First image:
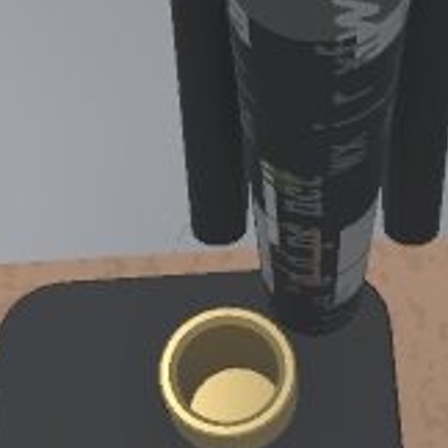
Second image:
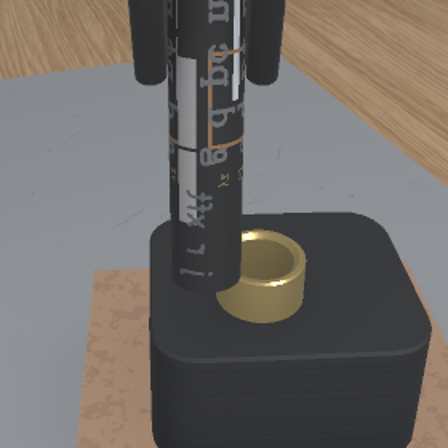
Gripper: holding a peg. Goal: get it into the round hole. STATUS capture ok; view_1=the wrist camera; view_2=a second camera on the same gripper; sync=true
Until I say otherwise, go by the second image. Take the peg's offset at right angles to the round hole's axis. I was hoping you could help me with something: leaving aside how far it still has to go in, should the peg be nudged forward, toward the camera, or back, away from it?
back

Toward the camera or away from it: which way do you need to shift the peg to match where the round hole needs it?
Away

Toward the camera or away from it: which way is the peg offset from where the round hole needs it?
Toward

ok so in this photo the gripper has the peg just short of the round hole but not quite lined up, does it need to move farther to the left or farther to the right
farther to the right

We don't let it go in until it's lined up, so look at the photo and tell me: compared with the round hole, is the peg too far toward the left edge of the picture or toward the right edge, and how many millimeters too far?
Toward the left edge, 10.9 mm

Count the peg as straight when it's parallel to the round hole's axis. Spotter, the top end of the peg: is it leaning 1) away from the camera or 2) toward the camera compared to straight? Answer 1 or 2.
1

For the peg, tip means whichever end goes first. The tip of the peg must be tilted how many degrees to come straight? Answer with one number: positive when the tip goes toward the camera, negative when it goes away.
-6.6°
